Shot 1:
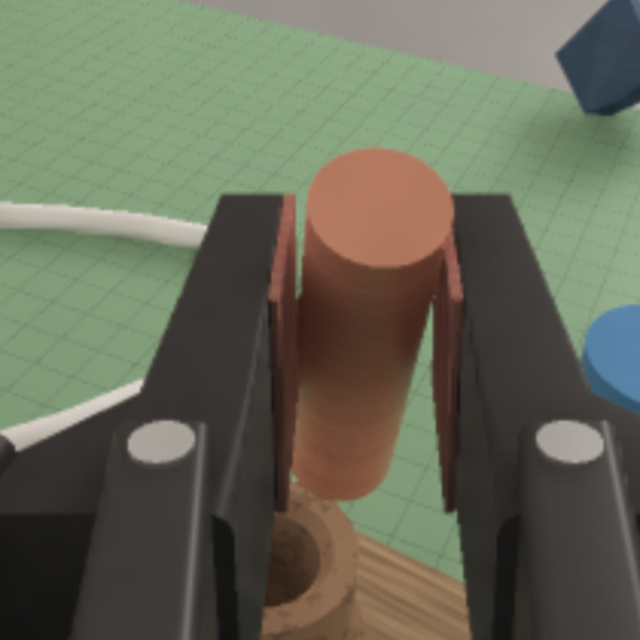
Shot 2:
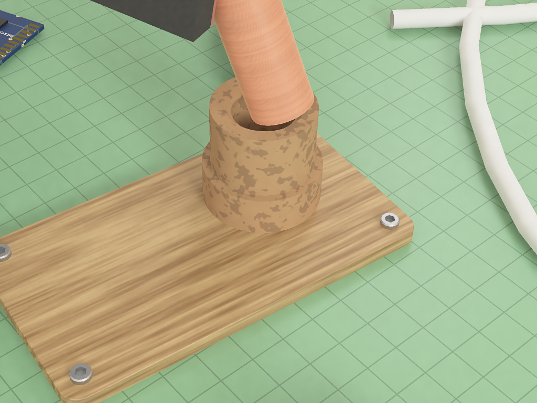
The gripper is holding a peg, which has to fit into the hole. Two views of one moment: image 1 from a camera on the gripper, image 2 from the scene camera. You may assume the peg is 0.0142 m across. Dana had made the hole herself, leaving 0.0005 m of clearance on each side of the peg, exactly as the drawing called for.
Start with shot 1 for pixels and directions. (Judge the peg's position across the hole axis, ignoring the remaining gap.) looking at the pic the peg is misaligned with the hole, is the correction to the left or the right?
to the left

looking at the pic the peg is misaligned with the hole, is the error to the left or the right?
to the right

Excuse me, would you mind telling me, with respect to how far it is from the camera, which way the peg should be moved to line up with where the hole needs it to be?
Nearer the camera

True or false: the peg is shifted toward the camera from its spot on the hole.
False

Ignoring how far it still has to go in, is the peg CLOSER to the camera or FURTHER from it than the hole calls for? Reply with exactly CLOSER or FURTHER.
FURTHER

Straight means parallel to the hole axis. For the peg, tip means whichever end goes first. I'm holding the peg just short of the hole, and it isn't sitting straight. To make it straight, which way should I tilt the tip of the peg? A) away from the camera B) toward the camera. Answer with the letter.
B

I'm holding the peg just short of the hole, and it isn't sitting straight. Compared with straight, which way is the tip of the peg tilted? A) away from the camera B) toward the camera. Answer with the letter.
A
